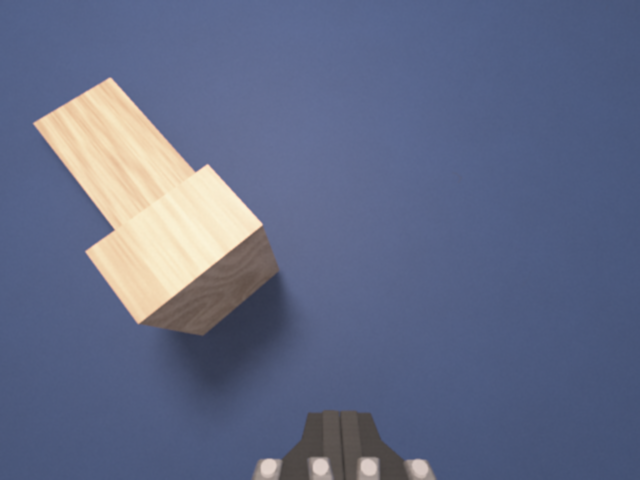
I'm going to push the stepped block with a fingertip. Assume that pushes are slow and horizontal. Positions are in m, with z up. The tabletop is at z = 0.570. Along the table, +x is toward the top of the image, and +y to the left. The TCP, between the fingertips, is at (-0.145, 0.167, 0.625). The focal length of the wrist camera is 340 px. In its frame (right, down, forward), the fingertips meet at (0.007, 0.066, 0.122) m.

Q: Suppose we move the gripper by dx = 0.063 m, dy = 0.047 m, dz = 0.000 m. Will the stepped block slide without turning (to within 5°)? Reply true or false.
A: true
